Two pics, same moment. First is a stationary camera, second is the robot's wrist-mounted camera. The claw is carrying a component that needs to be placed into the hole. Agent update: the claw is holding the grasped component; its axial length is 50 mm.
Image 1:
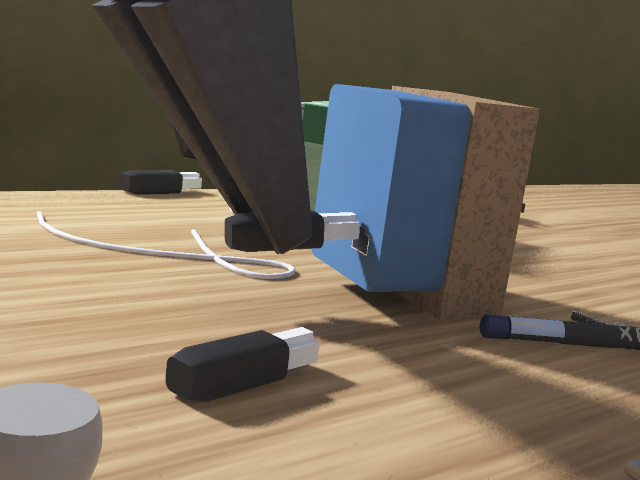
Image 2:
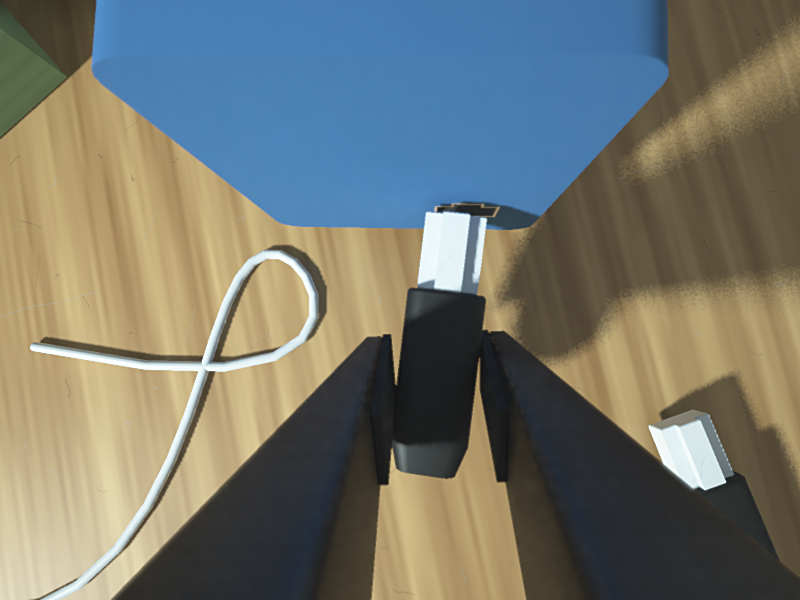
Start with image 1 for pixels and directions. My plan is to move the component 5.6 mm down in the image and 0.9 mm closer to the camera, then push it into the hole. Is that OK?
Not yet. Swing the component's back end 4° up in the image and 7° closer to the camera, pivoting on its leading end. Then make that move, and slide it straight in.
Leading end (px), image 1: (354, 227)
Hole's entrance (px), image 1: (360, 241)
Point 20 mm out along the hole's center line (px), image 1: (314, 241)
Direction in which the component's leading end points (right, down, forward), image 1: [0.94, -0.05, 0.33]
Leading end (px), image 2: (455, 216)
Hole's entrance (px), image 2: (465, 211)
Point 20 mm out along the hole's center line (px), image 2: (464, 306)
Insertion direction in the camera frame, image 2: [0.03, -1.00, 0.08]
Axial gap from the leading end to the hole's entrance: 2.4 mm
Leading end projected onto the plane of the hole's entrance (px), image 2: (456, 204)
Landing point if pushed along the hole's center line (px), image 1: (359, 227)

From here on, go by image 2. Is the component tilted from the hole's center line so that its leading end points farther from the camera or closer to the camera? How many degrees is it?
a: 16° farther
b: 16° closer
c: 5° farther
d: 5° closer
d

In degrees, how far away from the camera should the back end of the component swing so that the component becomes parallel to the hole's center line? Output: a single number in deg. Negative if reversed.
-5
